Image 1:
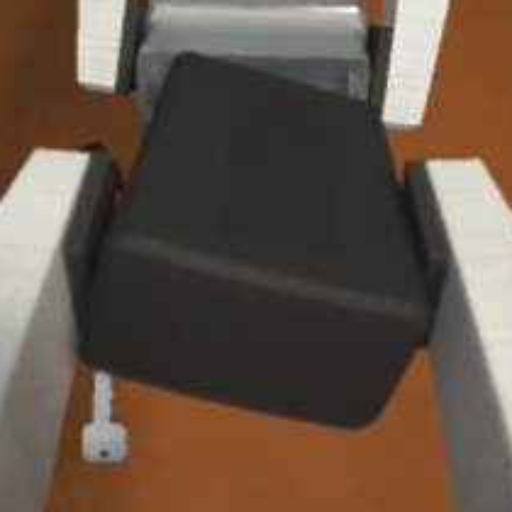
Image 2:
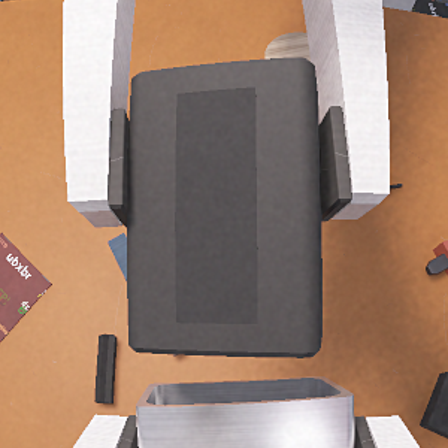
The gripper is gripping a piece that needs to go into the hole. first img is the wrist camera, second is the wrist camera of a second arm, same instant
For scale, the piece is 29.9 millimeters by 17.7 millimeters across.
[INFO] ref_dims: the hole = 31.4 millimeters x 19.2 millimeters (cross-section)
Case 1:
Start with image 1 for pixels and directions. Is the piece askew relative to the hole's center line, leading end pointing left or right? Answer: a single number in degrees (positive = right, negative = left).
1

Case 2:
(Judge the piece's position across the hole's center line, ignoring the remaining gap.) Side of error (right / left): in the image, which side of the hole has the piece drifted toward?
Right

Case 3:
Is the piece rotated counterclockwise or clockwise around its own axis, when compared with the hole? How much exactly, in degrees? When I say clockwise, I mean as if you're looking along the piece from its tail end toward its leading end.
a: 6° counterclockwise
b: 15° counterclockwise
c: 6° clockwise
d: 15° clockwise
d

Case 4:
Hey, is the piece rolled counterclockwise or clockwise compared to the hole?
clockwise

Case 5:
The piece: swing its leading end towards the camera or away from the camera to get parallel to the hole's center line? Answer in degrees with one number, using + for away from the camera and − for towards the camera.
-5

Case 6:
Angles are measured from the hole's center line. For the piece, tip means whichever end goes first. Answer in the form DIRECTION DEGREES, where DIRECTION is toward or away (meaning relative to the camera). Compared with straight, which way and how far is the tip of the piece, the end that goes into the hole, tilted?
away 5

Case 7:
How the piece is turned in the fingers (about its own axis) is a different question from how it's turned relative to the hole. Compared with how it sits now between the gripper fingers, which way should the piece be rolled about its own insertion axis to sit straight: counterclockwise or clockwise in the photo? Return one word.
counterclockwise

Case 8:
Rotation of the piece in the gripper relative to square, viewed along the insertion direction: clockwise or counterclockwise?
Clockwise

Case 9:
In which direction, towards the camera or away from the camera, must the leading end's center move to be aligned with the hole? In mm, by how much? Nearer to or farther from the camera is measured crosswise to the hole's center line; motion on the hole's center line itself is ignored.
away, 3.4 mm

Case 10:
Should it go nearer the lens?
No
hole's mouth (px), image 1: (251, 120)
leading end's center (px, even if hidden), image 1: (264, 130)
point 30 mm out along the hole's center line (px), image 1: (243, 249)
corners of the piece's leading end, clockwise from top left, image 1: (181, 51), (378, 107), (341, 200), (153, 148)
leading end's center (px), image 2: (229, 347)
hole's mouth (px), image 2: (241, 390)
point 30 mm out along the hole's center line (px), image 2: (235, 217)
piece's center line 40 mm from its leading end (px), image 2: (228, 106)
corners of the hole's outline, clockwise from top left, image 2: (155, 384), (317, 377), (346, 395), (143, 405)
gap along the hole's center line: 8.0 mm
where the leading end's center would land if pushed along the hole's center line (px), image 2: (231, 394)
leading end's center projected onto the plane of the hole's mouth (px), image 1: (265, 101)

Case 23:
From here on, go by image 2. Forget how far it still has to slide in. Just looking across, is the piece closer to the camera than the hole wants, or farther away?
closer

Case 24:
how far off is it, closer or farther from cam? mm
closer, 3.5 mm

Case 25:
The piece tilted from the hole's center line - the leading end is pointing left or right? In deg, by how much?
left, 1°
